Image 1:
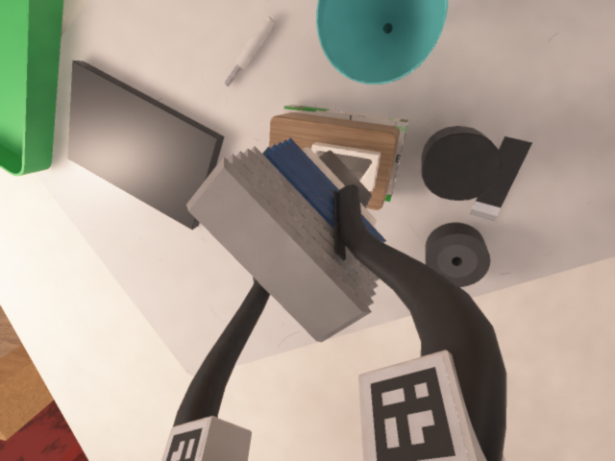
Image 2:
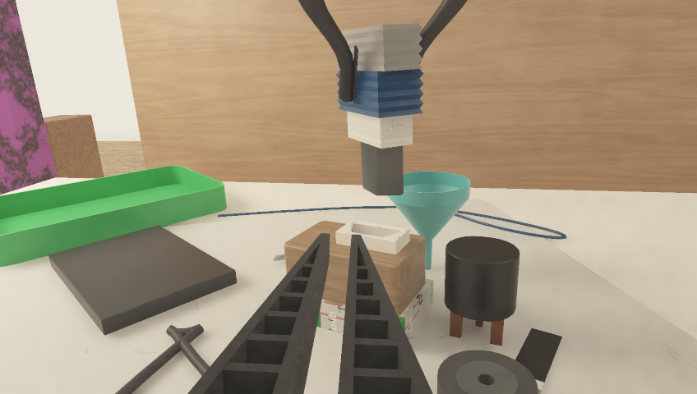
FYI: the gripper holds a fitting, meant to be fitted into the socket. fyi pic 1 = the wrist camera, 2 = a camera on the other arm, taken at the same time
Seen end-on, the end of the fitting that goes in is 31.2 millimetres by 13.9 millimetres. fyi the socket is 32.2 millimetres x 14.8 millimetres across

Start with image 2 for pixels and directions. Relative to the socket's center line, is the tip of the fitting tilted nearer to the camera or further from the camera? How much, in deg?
0 degrees

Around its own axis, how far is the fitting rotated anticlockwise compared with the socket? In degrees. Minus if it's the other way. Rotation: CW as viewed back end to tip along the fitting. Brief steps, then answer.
Across its tip, its midline runs from (369, 191) to (390, 188)
Matched to the socket, that would run from (375, 193) to (385, 186)
So it's rolled about 38° clockwise
So: -38

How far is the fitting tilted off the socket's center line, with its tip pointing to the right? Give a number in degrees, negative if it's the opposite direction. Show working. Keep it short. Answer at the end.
Tip at (380, 190)
50 mm back along its center line: (377, 100)
If it were straight, that would be at (378, 100)
The difference has a component of 1.0 px to the left
At about 1.88 px/mm, that's 1.0 / 1.88 = 0.5 mm
Its back end leans asin(0.5 / 50) = 1° that way, so its tip points to the right
So: 1

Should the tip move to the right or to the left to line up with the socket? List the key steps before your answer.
Tip at (380, 190), socket at (372, 229)
Gap along the axis ≈ 24.9 mm
Pushed straight in, it lands at (381, 231)
Its miss has a component of 8.3 px to the right
Scale that way ≈ 1.71 px/mm
Offset = 8.3 / 1.71 = 4.9 mm
So: left

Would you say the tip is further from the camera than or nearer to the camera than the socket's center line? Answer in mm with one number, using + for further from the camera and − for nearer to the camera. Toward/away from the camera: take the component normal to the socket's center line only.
-2.5

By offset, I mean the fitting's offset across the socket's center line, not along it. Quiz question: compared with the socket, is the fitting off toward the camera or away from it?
Toward it

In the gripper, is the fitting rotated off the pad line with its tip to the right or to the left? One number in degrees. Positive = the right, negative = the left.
0

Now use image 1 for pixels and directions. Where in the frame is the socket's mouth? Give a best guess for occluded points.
(342, 167)

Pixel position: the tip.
(342, 180)

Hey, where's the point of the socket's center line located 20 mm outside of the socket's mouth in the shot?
(334, 176)

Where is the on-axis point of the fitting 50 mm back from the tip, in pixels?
(312, 215)

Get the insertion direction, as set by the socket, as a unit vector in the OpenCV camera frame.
[0.30, -0.38, 0.87]

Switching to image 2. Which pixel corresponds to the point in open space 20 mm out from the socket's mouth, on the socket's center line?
(371, 197)

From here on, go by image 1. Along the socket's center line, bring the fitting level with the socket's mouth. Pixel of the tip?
(351, 169)
